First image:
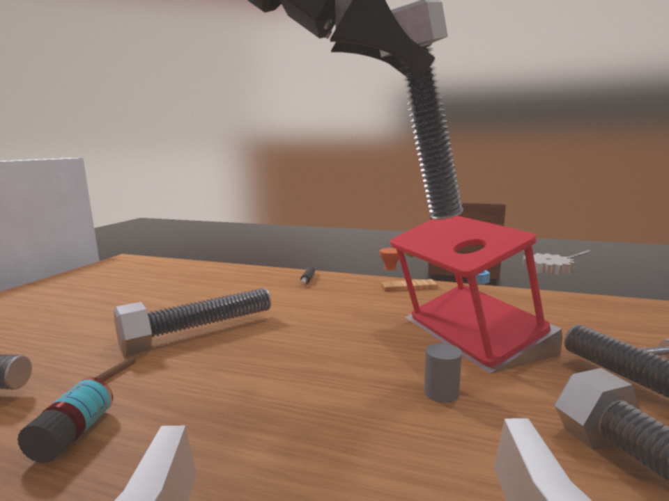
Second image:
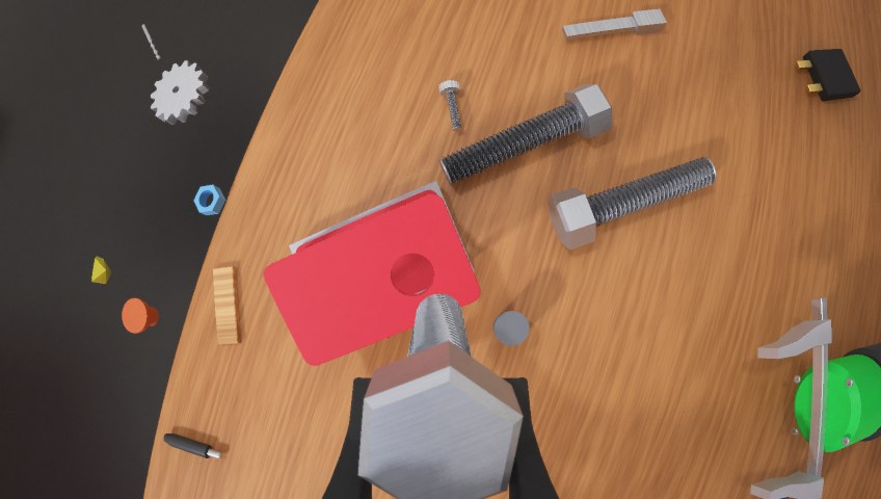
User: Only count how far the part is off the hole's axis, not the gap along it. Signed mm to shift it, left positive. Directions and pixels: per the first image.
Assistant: -9 mm
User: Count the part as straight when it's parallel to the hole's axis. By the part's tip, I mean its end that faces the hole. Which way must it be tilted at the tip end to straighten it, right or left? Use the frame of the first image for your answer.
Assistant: right
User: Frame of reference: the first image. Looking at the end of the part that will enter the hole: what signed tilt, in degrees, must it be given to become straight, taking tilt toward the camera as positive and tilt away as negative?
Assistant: -3°
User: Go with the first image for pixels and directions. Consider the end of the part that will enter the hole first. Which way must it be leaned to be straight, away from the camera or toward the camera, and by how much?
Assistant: Away from the camera, 3°
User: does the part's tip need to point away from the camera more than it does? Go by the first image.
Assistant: yes
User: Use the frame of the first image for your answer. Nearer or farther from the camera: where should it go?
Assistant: farther
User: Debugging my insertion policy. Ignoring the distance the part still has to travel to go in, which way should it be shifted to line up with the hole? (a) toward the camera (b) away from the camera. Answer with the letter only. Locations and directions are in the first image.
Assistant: b
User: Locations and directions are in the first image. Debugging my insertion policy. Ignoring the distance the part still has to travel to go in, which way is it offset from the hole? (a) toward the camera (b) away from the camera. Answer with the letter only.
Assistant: a
